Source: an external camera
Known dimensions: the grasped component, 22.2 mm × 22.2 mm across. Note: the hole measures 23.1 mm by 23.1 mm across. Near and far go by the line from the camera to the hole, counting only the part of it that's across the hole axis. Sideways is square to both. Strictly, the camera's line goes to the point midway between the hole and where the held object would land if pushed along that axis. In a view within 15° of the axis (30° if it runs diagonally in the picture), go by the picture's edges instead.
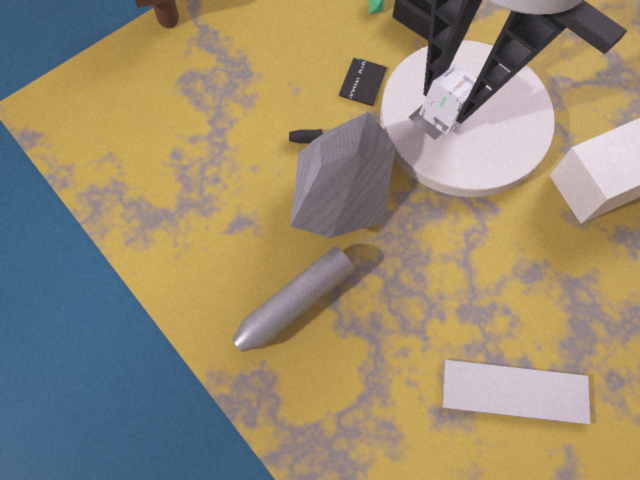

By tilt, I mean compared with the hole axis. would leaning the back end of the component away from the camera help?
no

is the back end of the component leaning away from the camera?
yes

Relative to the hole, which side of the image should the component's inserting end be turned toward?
Right

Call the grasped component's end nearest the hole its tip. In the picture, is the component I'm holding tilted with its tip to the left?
Yes

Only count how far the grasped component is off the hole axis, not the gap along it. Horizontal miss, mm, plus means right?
5.2 mm

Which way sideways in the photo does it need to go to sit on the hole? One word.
left

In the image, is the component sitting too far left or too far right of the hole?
Right
